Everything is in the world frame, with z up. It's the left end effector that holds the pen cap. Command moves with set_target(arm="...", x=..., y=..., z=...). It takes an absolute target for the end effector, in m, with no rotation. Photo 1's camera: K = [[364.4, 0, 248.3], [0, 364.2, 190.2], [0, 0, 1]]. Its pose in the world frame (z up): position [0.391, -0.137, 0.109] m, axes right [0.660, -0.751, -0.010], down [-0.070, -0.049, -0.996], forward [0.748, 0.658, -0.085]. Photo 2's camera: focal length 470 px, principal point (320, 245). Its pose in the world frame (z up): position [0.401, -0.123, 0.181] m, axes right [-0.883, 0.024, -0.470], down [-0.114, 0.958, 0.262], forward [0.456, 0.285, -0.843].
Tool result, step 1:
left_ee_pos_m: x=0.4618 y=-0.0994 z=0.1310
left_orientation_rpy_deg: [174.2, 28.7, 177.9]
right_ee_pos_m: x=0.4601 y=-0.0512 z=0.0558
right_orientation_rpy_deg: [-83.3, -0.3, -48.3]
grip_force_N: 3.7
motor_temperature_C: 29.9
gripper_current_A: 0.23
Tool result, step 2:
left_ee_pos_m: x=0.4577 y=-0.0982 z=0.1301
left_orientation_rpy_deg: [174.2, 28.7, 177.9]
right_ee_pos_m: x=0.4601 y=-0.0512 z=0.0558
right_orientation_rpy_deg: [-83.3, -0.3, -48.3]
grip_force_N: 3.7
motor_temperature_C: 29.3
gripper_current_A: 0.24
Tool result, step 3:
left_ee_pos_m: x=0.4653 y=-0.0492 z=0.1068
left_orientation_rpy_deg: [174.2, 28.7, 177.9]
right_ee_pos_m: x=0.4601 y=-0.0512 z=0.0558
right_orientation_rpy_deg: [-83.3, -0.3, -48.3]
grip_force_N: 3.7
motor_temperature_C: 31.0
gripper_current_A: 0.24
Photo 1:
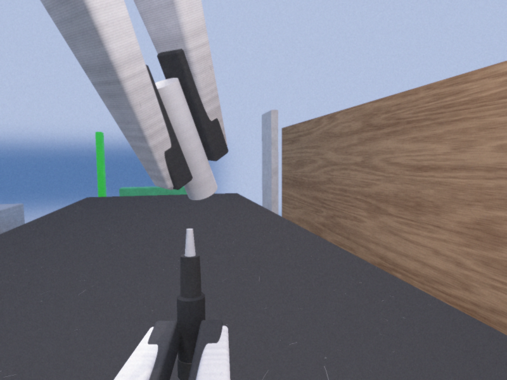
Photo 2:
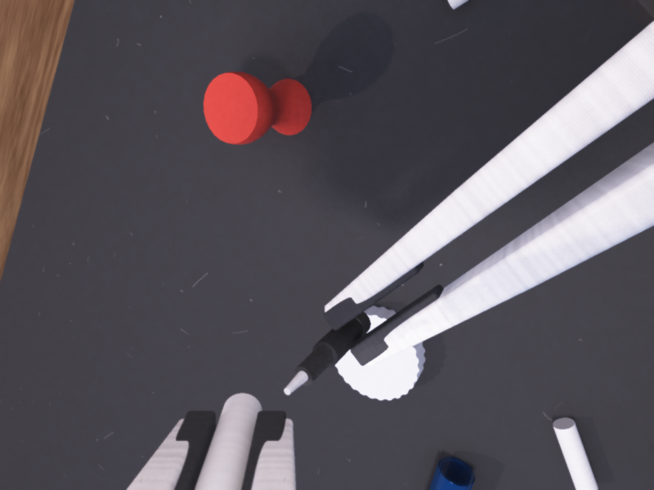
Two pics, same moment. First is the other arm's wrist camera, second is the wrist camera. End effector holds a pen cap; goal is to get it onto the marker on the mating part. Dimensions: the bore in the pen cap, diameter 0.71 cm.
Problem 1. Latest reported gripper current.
0.24 A
